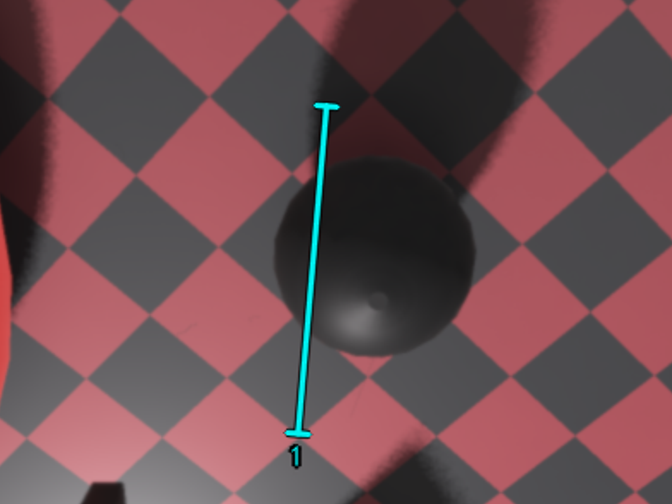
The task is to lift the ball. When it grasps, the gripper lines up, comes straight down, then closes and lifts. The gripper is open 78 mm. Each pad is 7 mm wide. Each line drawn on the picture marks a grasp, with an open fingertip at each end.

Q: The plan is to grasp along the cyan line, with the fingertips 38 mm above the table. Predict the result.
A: It slips out of the fingers as they lift.
